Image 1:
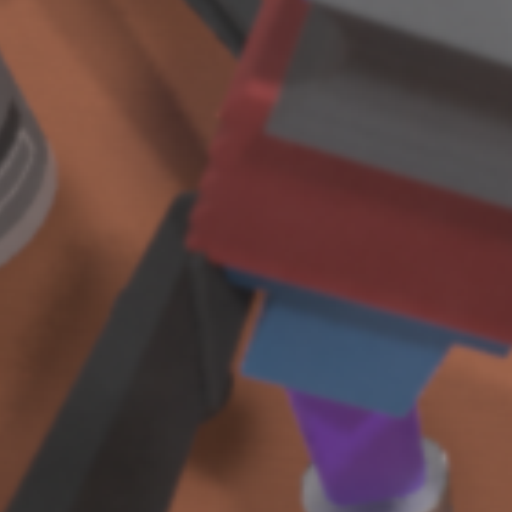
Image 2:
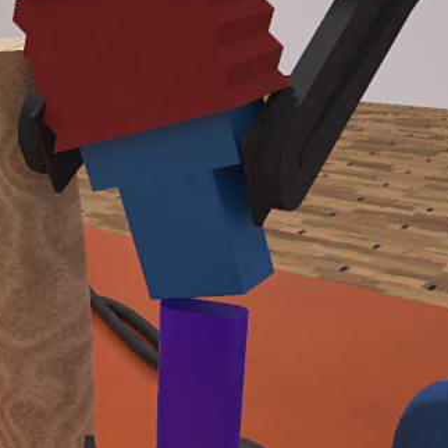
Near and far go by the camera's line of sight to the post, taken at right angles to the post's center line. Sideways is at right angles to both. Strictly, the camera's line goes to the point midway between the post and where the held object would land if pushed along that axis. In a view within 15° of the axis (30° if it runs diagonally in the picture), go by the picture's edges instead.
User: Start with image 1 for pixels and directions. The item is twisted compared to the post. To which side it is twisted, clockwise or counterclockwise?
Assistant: Clockwise
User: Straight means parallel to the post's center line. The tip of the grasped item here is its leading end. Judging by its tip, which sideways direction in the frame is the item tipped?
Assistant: Left
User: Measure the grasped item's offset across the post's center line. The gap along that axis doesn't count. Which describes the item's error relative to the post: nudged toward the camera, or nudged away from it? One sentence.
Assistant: It's nudged toward the camera.
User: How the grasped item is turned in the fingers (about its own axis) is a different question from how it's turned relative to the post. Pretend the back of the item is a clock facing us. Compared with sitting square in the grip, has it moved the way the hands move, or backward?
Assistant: It has moved the way the hands move, 8°.
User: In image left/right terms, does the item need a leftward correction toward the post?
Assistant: No
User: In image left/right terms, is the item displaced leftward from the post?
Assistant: Yes
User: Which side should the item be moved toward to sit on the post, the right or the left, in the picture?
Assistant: right
